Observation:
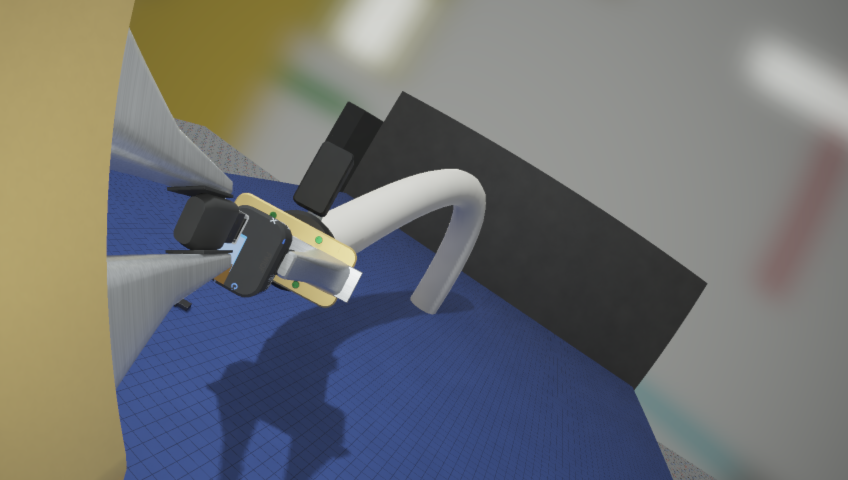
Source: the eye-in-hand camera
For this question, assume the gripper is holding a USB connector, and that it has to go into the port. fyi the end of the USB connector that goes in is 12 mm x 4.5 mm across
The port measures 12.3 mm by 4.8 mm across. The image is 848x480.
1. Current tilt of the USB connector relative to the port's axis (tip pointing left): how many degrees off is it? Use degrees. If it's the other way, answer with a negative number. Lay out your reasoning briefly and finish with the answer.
Tip at (233, 226)
30 mm back along its center line: (200, 221)
If it were straight, that would be at (208, 220)
The difference has a component of 8.3 px left
At about 3.02 px/mm, that's 8.3 / 3.02 = 2.7 mm
Its tail end leans asin(2.7 / 30) = 5° that way, so its tip points right
Answer: -5

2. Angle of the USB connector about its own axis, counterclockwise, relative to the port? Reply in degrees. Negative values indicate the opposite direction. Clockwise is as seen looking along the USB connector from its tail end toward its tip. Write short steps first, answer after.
Across its tip, its midline runs from (226, 240) to (241, 211)
Matched to the port, that would run from (226, 240) to (241, 211)
So it's rolled about 0°
Answer: 0

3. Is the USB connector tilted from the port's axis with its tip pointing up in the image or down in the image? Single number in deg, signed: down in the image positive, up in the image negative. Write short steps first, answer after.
Tip at (233, 226)
30 mm back along its center line: (200, 221)
If it were straight, that would be at (208, 220)
The difference has a component of 1.8 px down in the image
At about 3.29 px/mm, that's 1.8 / 3.29 = 0.5 mm
Its tail end leans asin(0.5 / 30) = 1° that way, so its tip points up in the image
Answer: -1

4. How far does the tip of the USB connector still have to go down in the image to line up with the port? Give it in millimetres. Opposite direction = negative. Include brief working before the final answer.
Tip at (233, 226), port at (236, 227)
Gap along the axis ≈ 23.5 mm
Pushed straight in, it lands at (248, 229)
Its miss has a component of 2.4 px down in the image
Scale that way ≈ 2.39 px/mm
Offset = 2.4 / 2.39 = 1.0 mm
Answer: -1.0

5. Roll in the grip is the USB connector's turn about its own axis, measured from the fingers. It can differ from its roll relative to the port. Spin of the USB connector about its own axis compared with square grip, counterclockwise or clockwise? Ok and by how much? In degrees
28° clockwise
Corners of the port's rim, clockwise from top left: (238, 211), (247, 217), (234, 243), (225, 237)
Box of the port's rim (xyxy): [225, 211, 247, 243]
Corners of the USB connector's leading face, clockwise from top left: (236, 209), (246, 214), (231, 243), (221, 238)
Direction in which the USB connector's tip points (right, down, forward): [-0.03, 0.02, 1.00]
